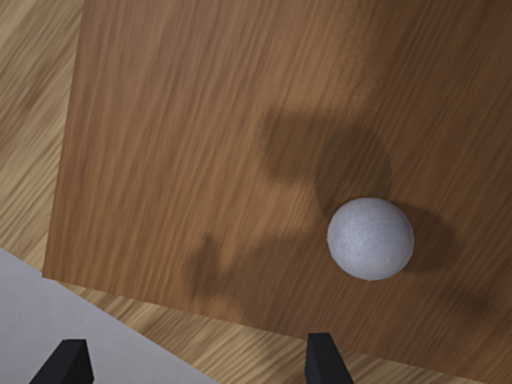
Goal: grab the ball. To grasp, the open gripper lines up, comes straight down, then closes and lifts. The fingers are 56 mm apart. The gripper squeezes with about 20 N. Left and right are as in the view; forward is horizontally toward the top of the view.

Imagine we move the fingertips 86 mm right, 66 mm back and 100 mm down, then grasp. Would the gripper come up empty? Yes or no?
Yes

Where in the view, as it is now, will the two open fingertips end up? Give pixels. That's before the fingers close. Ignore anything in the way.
(317, 300) and (405, 299)

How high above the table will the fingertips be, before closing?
29 mm

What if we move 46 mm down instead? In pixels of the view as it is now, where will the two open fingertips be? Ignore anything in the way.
(139, 261) and (283, 259)
